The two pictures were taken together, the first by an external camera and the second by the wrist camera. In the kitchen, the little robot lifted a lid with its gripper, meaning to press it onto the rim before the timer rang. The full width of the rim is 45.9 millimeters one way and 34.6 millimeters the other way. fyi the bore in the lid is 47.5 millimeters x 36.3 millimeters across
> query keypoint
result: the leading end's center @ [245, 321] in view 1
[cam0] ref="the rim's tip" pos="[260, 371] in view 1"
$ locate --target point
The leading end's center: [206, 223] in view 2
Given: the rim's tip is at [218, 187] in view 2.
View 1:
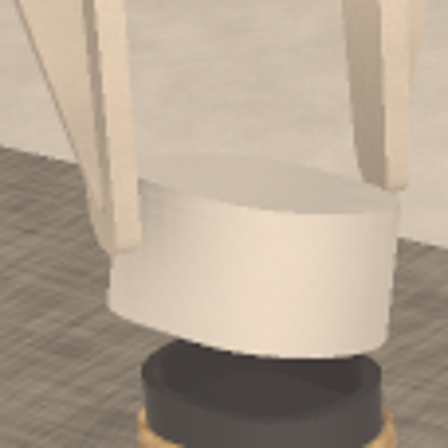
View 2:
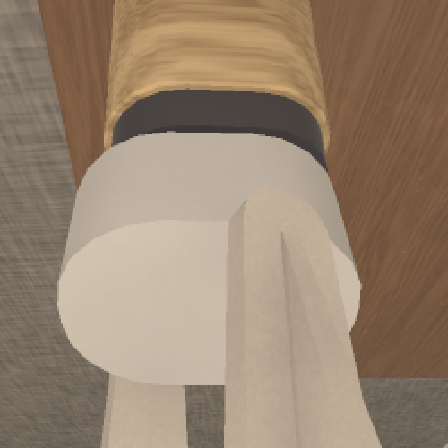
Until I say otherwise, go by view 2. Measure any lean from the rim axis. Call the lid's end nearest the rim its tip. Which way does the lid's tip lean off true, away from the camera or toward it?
Away

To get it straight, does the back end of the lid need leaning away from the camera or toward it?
Away from the camera

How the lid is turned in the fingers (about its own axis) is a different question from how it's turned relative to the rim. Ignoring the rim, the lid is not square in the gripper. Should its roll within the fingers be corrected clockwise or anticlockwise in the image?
Clockwise

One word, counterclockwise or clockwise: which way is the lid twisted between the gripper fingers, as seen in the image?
counterclockwise

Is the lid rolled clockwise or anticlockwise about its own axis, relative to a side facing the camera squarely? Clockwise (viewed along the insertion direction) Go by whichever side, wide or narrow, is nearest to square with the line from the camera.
Clockwise

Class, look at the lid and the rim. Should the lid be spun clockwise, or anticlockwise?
clockwise

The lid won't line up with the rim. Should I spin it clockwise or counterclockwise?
Spin it 1.7° clockwise.
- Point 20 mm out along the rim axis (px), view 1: [252, 272]
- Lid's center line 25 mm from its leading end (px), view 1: [259, 188]
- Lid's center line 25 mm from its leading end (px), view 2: [209, 310]
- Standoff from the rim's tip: 9.4 mm
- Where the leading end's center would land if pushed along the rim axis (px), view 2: [205, 187]
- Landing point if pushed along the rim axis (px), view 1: [249, 368]

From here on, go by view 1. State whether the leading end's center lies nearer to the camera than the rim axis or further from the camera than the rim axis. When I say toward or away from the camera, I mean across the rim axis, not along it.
Further
